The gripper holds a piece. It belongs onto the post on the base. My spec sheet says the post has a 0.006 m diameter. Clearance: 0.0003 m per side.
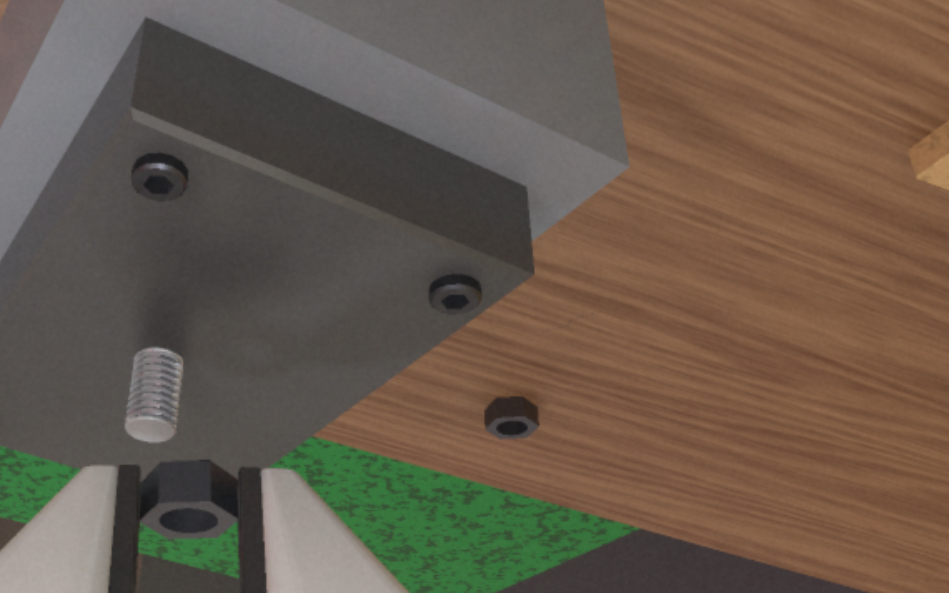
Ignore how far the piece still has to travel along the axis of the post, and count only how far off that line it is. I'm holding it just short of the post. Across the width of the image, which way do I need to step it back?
To the left.
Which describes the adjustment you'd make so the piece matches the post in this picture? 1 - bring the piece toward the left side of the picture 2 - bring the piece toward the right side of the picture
1
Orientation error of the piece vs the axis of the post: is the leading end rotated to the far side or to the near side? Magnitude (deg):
1° to the far side
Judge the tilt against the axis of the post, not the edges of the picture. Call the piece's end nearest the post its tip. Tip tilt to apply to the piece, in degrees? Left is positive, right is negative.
-5°
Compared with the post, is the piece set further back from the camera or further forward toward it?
Further back
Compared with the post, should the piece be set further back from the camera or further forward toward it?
Further forward
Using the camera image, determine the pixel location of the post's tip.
(150, 430)
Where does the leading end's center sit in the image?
(189, 479)
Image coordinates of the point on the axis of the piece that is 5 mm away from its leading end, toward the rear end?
(188, 520)
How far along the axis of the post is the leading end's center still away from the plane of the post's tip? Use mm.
4.2 mm
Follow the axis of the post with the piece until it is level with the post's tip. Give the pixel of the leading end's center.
(192, 445)
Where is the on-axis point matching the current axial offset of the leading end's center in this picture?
(145, 464)
